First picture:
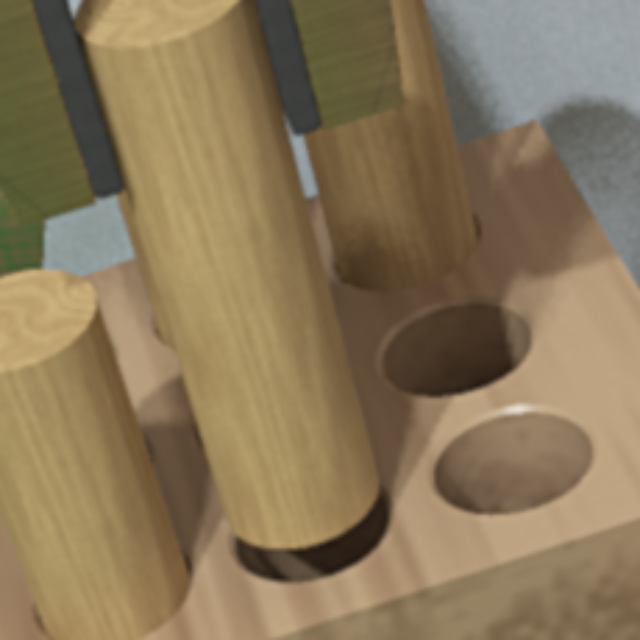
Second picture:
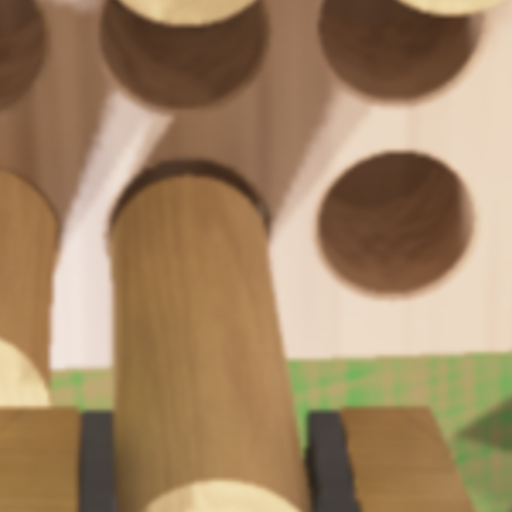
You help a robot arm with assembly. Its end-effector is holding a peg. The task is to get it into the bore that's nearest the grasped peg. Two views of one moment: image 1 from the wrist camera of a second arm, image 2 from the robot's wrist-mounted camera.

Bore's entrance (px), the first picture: (310, 525)
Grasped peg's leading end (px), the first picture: (301, 496)
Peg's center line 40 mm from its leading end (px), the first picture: (196, 124)
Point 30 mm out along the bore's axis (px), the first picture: (233, 259)
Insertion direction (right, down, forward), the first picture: [0.30, 0.70, 0.64]
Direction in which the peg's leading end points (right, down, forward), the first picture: [0.30, 0.70, 0.64]
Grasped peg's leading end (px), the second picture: (188, 249)
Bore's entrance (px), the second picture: (187, 233)
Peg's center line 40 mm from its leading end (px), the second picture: (209, 480)
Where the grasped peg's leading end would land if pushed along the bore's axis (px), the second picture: (187, 232)
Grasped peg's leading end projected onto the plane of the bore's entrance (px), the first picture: (310, 525)

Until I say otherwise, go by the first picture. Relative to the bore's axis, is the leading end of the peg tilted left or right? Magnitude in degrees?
0°

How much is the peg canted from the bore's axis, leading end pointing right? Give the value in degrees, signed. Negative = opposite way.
0

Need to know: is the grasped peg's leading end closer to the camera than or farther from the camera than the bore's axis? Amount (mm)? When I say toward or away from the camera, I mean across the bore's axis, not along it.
Farther, 0.1 mm

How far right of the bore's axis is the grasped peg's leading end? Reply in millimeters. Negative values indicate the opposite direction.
0.0
